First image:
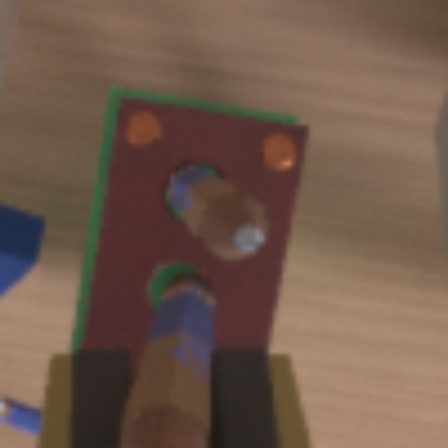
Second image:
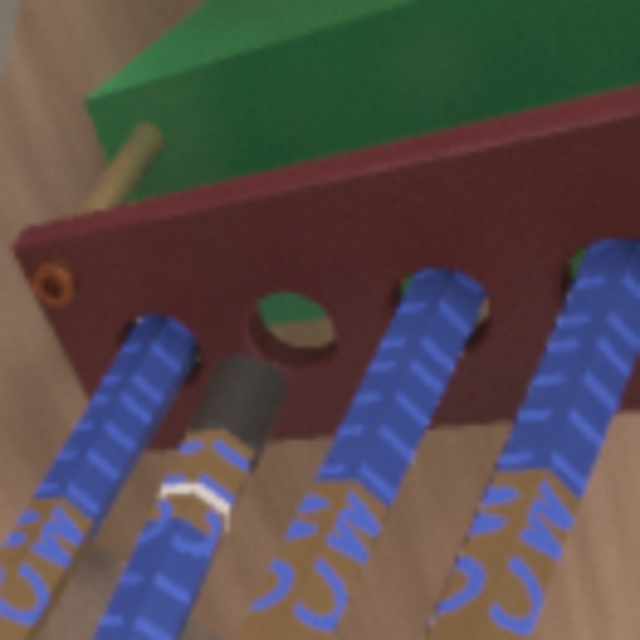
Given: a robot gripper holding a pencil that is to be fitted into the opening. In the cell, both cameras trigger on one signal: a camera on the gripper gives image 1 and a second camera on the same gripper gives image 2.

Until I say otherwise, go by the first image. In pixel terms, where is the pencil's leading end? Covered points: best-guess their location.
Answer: (188, 296)

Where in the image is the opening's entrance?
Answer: (179, 292)

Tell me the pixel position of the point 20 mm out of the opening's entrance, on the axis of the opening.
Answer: (185, 308)

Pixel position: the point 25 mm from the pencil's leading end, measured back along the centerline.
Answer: (185, 317)

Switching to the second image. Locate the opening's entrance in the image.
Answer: (288, 335)

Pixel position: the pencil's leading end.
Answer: (252, 379)

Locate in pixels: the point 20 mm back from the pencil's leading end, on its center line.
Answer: (198, 499)

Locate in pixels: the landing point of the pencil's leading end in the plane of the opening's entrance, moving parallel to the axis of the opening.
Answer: (279, 328)

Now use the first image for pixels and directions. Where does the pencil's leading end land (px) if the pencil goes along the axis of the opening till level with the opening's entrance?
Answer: (185, 289)

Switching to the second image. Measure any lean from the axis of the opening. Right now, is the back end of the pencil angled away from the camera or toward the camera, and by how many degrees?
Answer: Away from the camera, 3 degrees

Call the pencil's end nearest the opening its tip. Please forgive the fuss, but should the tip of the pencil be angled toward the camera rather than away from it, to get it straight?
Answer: No

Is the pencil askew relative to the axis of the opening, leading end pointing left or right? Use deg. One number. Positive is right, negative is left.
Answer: -4

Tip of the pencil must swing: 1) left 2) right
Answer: 2
